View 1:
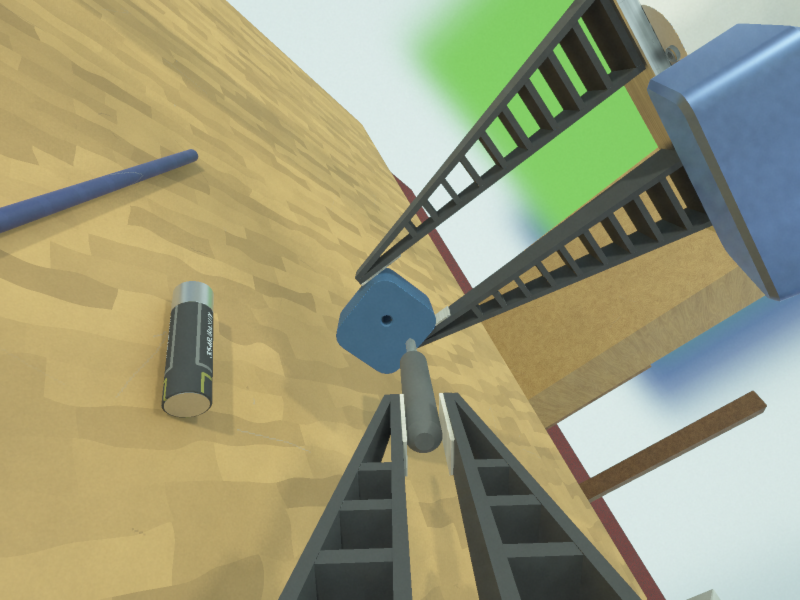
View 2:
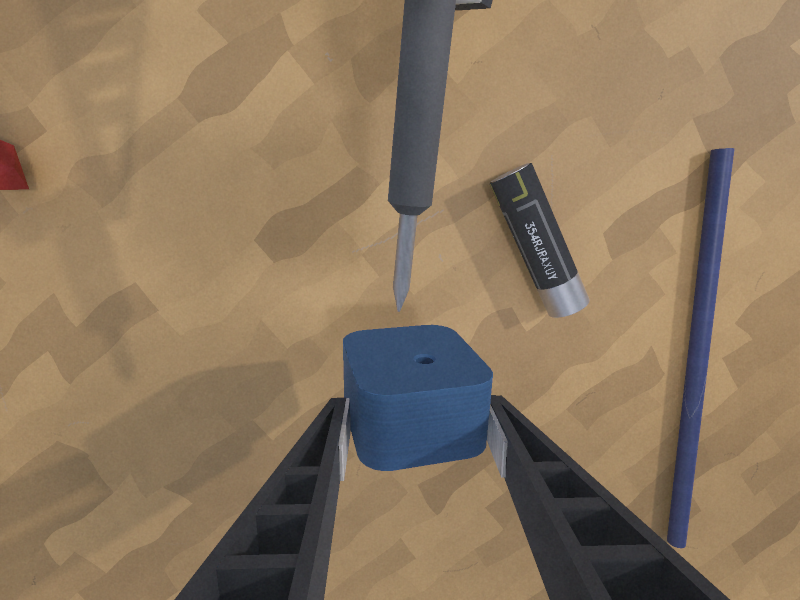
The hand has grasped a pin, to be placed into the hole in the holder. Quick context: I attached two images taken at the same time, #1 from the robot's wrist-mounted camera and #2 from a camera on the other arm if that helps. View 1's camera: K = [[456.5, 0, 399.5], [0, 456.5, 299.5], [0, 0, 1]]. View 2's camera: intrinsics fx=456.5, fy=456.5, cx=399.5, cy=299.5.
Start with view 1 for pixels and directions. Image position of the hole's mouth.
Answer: [386, 320]
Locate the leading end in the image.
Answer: [409, 338]
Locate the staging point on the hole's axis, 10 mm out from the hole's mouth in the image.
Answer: [387, 330]
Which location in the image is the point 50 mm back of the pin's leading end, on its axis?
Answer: [419, 406]
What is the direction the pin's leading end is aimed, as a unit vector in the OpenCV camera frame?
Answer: [-0.03, -0.26, 0.96]
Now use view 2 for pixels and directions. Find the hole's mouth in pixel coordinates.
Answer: [424, 358]
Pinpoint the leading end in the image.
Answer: [398, 311]
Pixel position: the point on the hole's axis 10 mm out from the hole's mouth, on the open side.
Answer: [426, 318]
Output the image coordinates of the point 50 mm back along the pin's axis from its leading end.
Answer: [426, 38]
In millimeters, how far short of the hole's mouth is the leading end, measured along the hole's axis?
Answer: 13.5 mm
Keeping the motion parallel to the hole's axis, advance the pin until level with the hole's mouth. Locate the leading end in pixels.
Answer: [397, 369]
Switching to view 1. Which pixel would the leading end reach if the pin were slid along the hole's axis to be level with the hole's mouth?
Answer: [407, 324]
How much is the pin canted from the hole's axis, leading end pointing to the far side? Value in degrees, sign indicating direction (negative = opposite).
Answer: +5
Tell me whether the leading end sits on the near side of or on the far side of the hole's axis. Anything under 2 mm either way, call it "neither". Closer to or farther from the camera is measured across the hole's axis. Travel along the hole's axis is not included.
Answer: Far side
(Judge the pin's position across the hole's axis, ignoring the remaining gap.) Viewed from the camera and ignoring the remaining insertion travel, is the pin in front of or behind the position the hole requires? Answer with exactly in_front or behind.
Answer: behind
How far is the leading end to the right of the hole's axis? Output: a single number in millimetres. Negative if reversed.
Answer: +7.7
